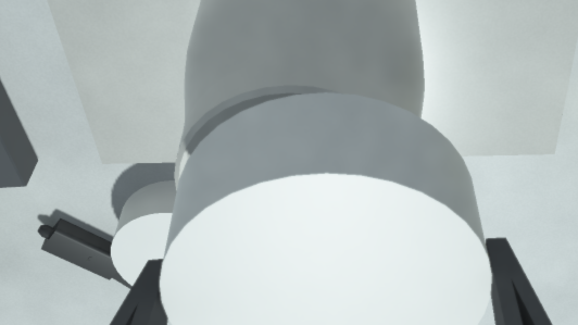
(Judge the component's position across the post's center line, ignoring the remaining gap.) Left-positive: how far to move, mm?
5.4 mm
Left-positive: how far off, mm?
-5.4 mm
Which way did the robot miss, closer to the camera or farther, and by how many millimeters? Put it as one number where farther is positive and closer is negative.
-5.7 mm
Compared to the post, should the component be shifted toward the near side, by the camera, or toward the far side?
Toward the far side, 5.7 mm.
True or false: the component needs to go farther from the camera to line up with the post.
True
